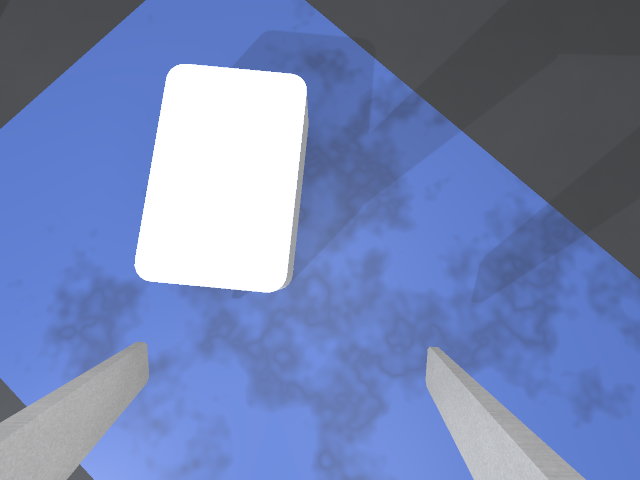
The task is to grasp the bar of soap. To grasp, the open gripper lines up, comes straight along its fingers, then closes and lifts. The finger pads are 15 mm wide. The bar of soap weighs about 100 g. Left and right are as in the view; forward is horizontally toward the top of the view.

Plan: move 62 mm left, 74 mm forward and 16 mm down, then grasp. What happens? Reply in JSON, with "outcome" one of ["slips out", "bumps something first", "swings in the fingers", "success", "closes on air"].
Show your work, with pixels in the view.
Open fingertips: (41, 177) and (268, 181)
Their height above the table: 7 mm
Way in: a finger hits the bar of soap at (265, 195).
Answer: {"outcome": "bumps something first"}

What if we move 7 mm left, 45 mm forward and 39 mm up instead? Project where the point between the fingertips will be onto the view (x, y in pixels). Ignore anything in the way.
(248, 218)

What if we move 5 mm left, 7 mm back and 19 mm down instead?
(279, 367)

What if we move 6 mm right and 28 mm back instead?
(303, 445)

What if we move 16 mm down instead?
(292, 351)
